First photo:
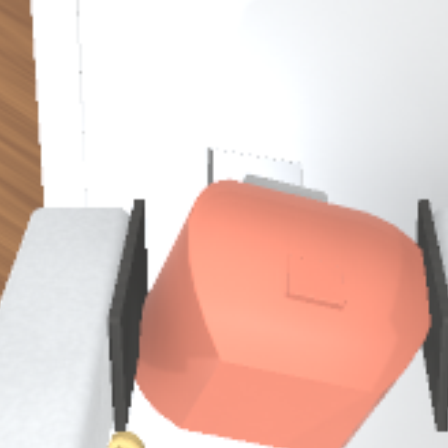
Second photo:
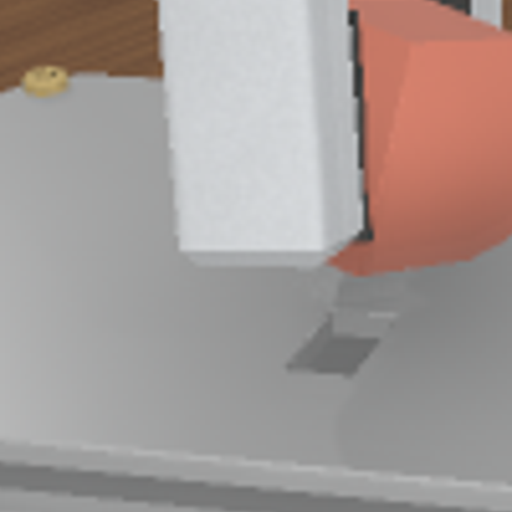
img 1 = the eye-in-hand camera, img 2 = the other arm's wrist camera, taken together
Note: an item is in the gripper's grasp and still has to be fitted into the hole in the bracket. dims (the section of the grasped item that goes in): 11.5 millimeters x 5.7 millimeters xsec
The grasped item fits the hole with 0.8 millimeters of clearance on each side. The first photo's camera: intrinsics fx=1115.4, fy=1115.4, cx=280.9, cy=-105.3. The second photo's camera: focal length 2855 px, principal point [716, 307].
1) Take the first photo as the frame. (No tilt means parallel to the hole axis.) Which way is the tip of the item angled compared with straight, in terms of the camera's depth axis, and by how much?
Toward the camera, 10°
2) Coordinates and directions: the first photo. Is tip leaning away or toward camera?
toward
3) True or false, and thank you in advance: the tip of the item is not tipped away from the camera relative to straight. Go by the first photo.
True
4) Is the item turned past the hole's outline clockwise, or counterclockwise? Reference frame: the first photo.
clockwise
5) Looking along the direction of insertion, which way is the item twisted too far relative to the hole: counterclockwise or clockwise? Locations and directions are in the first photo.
clockwise
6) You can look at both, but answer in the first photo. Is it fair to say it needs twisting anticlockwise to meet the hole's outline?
Yes
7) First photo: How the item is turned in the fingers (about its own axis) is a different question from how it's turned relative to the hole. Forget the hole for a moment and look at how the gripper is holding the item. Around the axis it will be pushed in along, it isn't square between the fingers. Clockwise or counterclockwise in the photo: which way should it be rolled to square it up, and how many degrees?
counterclockwise, 20 degrees
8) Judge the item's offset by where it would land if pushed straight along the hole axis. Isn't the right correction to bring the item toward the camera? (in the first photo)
No
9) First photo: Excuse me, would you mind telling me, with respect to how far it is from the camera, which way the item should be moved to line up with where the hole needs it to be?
Farther from the camera
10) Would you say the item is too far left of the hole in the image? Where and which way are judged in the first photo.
No
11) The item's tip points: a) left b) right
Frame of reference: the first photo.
a
